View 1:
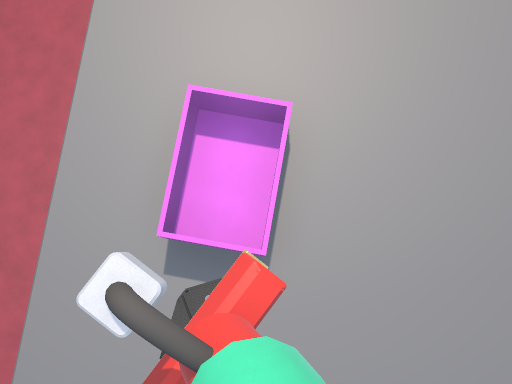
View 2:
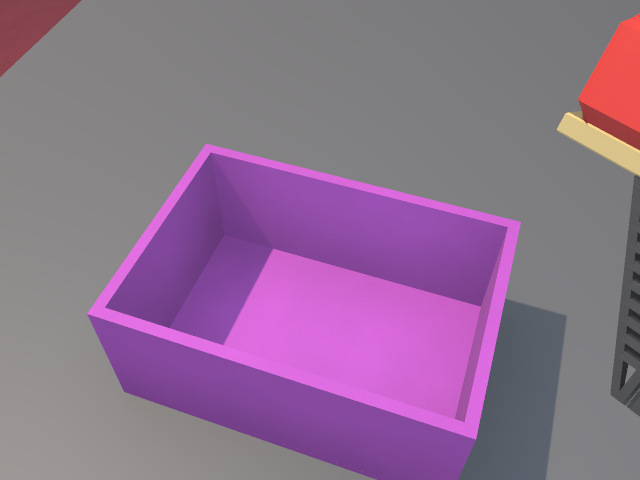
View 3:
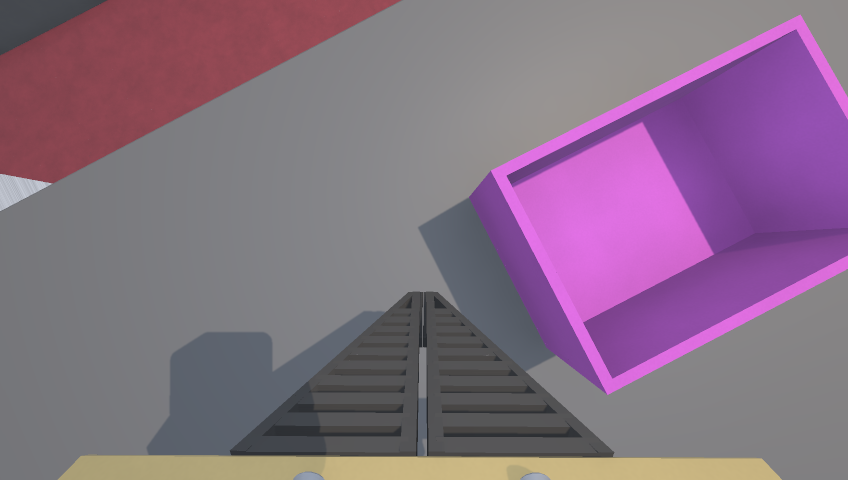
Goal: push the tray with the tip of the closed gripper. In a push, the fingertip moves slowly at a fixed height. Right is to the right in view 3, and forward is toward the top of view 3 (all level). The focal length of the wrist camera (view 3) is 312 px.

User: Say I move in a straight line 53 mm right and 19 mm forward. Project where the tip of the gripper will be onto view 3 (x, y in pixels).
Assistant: [568, 243]

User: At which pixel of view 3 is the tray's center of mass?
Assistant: [641, 211]

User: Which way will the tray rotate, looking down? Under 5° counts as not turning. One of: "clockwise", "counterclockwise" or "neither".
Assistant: neither

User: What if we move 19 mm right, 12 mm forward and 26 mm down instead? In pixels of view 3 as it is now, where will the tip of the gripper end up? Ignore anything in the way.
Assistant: [465, 260]

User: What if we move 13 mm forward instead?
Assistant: [423, 260]

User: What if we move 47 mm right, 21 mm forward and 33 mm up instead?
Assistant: [604, 233]
